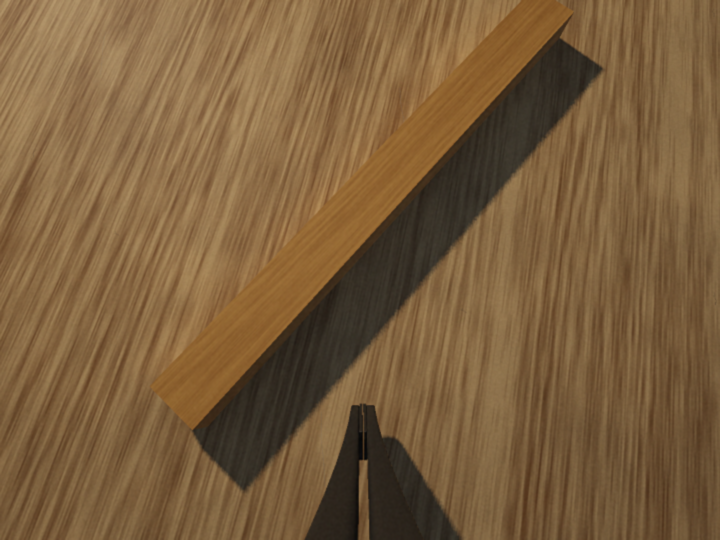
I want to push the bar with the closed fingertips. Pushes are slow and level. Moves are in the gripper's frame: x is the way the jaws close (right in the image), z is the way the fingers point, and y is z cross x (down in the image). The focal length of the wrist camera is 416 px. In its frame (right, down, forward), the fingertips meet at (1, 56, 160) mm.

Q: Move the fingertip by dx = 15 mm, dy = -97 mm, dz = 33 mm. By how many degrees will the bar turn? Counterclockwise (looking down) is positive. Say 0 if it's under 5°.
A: 0

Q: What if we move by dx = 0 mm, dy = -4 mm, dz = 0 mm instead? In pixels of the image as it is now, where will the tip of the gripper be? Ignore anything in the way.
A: (362, 406)

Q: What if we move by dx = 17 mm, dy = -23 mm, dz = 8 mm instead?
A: (406, 350)

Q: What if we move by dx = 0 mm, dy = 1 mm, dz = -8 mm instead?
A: (363, 426)
